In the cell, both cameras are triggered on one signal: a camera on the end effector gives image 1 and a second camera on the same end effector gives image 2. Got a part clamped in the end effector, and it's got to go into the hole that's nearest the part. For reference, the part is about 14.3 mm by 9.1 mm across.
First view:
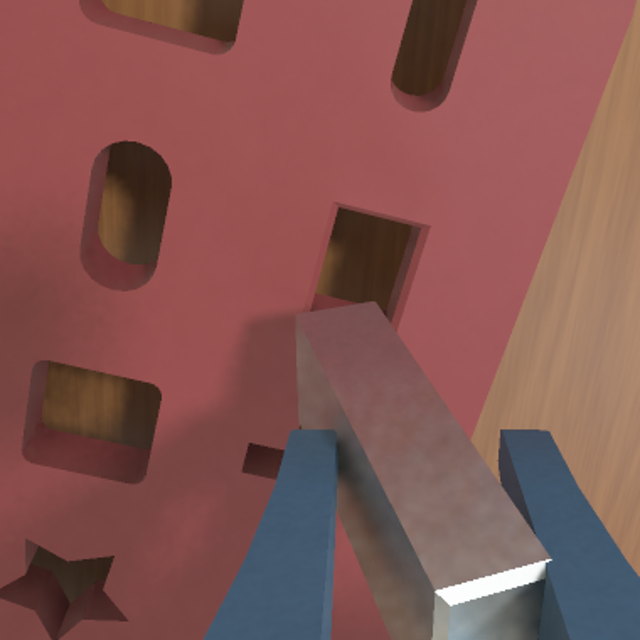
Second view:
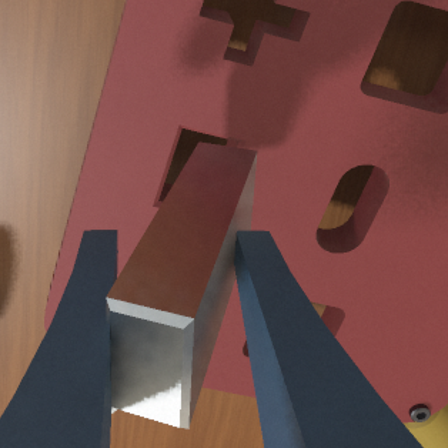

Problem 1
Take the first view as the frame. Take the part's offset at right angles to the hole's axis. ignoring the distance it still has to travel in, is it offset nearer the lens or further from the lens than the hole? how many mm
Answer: further from the lens, 5.0 mm
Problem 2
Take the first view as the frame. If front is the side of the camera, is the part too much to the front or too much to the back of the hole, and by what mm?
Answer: Too much to the back, 5.0 mm.
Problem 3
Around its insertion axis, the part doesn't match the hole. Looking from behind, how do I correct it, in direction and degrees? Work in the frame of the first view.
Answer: Clockwise by 14.8°
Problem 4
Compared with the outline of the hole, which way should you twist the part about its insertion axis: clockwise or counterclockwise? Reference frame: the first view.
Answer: Twist it clockwise.
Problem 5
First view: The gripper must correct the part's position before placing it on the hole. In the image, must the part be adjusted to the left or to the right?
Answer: To the right
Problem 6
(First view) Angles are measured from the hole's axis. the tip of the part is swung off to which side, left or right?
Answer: left
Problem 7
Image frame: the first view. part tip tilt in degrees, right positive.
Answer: -19.1
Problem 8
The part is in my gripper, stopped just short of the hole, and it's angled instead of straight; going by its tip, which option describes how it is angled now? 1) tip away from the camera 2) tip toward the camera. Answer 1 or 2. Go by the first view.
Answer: 2
